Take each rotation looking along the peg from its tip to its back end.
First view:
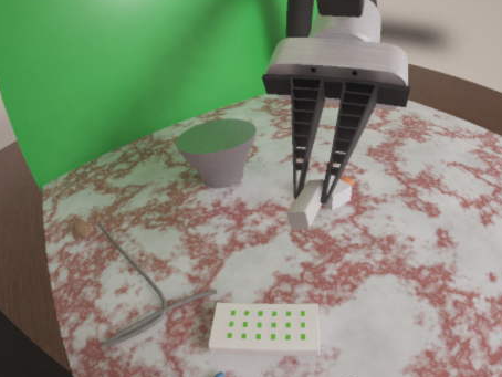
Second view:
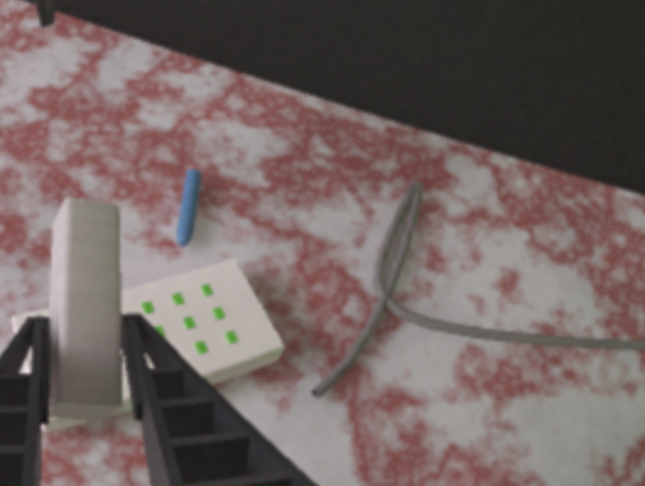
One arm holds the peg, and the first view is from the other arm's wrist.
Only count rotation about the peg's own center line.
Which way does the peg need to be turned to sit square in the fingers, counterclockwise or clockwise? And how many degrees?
Clockwise, 15°
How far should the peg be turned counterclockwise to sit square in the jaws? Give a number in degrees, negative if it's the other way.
-15
